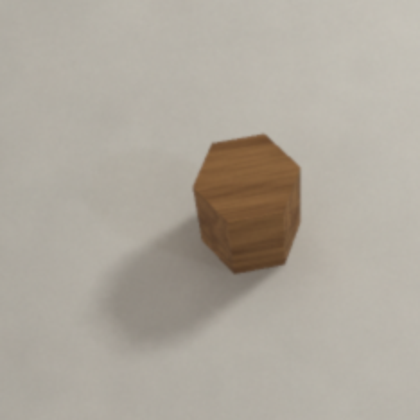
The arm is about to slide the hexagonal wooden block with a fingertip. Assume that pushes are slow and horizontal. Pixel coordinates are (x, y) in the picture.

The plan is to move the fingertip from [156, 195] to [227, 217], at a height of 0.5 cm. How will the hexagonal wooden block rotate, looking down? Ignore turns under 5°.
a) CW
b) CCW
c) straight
c
